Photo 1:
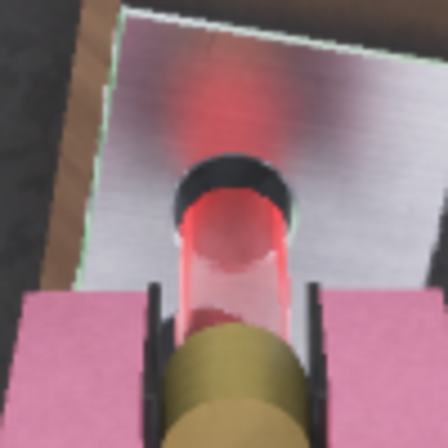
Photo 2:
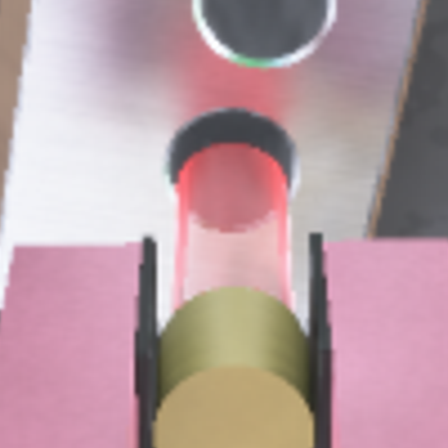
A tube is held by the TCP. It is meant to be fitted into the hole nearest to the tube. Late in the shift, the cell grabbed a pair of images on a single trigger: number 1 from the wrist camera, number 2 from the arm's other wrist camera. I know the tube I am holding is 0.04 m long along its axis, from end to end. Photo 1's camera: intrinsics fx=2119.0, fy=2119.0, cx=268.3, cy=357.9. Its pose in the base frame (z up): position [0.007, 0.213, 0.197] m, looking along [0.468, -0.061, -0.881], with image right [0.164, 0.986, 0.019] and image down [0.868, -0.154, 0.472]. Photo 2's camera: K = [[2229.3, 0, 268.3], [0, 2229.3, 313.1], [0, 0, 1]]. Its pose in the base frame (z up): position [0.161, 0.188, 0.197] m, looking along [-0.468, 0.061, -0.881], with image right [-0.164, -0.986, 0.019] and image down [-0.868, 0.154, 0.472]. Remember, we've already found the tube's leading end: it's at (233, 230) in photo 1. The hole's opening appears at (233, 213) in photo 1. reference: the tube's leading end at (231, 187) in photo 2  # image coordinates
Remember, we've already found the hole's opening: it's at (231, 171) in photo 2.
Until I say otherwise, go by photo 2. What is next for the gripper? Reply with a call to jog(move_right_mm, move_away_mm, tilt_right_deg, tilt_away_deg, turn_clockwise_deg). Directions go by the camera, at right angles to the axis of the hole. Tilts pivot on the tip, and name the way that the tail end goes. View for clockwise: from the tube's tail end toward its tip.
jog(0.0, 0.0, 0, 0, 0)
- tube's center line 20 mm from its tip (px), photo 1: (234, 335)
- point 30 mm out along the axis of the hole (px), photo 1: (234, 374)
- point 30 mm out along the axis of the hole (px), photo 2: (233, 341)
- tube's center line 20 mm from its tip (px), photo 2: (232, 299)
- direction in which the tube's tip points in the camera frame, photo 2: [-0.02, -0.47, 0.88]
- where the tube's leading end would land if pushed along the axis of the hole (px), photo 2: (231, 170)
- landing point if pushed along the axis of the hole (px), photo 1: (233, 214)
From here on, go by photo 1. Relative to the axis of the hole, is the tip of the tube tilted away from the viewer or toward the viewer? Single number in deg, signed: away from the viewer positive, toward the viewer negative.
0
